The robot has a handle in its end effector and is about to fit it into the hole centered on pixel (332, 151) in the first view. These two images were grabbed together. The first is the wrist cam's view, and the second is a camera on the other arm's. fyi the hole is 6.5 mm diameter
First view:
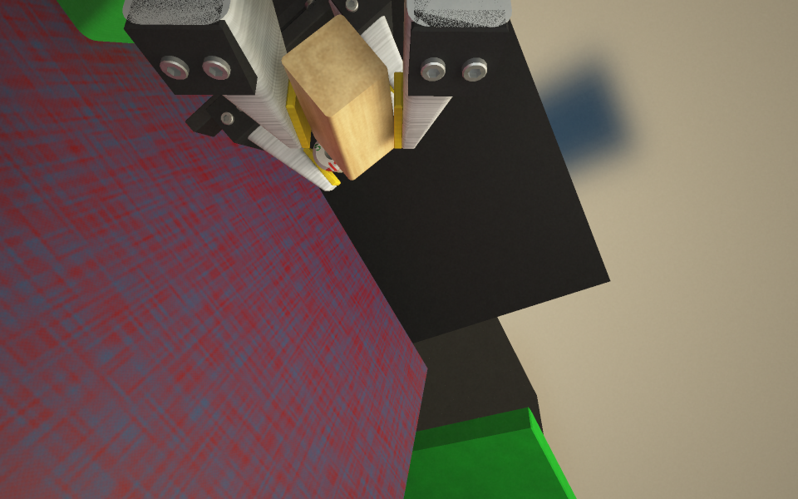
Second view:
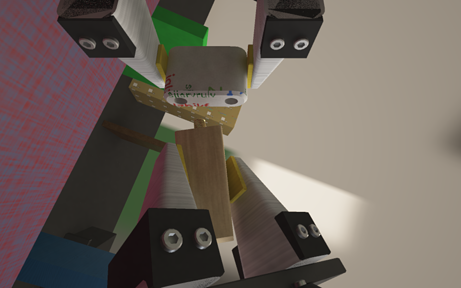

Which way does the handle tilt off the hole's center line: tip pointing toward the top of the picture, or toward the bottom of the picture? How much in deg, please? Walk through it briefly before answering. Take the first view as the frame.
Tip at (358,149)
50 mm back along its center line: (339,81)
If it were straight, that would be at (338,133)
The difference has a component of 53.3 px toward the top of the picture
At about 4.35 px/mm, that's 53.3 / 4.35 = 12.3 mm
Its tail end leans asin(12.3 / 50) = 14° that way, so its tip points toward the bottom of the picture
So: Down, 14°
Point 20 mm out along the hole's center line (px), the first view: (322,146)
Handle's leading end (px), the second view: (199,121)
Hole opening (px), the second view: (180,101)
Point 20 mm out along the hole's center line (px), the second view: (177,139)
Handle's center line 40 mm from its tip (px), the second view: (206,198)
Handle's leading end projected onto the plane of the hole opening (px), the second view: (200,108)
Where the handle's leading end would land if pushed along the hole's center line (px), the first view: (360,151)
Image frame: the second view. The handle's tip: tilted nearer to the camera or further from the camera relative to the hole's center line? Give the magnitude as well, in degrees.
Further, 13°
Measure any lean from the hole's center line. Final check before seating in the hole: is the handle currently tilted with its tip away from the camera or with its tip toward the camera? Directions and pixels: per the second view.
It is tilted with its tip 13° away from the camera.
